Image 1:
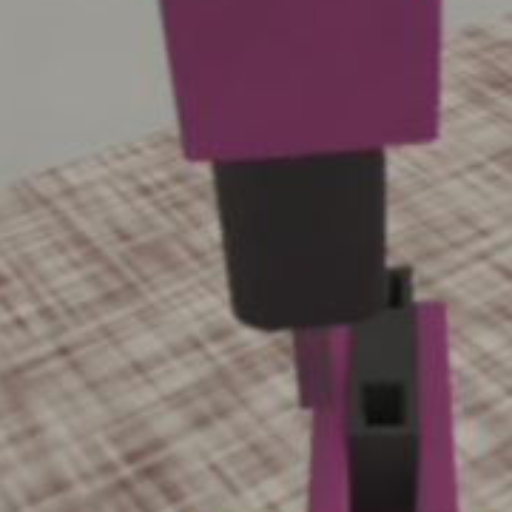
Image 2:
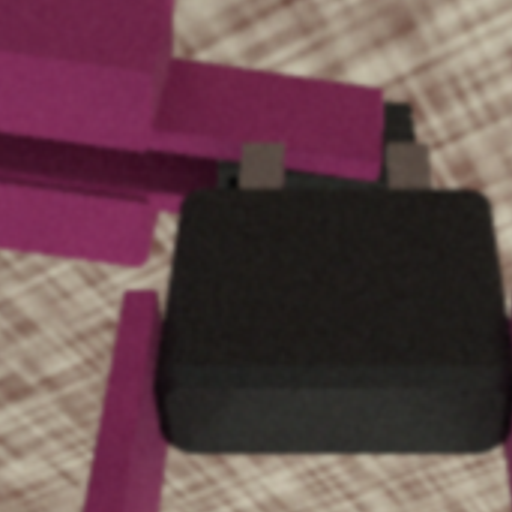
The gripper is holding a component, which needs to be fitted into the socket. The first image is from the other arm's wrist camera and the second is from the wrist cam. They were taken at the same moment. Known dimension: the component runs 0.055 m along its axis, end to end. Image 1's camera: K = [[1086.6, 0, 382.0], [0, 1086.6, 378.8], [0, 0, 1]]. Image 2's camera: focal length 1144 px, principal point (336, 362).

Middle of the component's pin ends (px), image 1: (306, 331)
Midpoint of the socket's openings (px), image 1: (382, 342)
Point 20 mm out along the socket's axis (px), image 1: (382, 204)
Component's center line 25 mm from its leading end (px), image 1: (292, 157)
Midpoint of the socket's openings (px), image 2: (318, 197)
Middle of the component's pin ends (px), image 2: (335, 152)
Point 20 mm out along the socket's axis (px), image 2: (321, 282)
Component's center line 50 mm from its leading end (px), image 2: (335, 392)
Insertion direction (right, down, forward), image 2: [-0.03, -0.73, 0.68]
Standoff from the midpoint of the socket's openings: 1 mm
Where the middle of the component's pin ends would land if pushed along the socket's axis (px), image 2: (335, 149)
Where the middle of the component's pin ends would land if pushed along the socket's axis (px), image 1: (307, 335)

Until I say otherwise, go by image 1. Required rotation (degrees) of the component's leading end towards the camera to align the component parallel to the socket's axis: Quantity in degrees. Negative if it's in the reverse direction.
2

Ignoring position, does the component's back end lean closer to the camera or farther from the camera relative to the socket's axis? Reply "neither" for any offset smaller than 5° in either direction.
neither

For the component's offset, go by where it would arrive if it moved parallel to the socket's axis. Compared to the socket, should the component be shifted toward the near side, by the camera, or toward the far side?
Toward the near side, 2 mm.

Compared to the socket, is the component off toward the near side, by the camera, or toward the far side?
Toward the far side, 2 mm.

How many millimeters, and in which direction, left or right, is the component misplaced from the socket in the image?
9 mm, left

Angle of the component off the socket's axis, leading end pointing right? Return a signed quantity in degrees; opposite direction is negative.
1

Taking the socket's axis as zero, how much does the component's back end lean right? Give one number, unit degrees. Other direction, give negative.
-1

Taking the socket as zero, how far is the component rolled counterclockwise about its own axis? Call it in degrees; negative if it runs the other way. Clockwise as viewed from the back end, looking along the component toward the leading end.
8

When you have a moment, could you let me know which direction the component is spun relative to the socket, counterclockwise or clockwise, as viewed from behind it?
Counterclockwise

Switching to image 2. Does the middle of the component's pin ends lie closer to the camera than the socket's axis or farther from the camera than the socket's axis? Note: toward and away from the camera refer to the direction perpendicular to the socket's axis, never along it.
Closer
